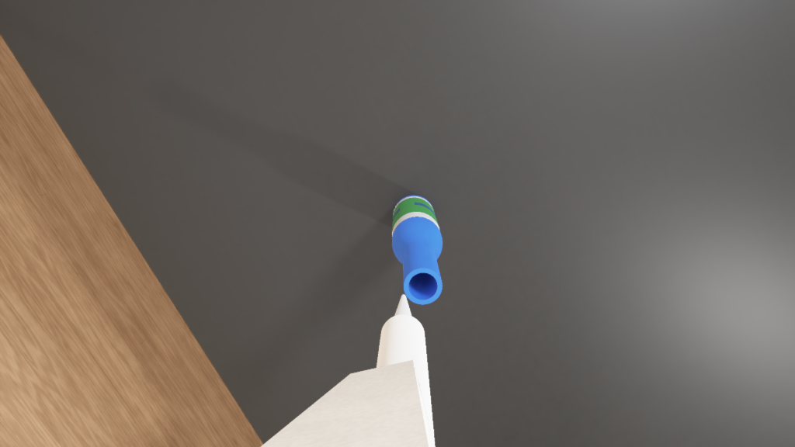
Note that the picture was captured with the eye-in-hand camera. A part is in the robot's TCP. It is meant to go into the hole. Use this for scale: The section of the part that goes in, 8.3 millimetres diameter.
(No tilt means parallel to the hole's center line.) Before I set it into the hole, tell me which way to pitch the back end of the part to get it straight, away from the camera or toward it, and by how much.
Away from the camera by 5°
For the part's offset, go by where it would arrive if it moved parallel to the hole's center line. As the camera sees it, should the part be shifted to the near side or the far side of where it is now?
the far side
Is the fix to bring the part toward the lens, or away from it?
Away from the lens, 2.3 mm.
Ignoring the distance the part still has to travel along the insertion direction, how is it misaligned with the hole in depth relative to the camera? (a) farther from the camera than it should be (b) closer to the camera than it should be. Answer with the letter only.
b
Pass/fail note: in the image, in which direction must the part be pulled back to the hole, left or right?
Right
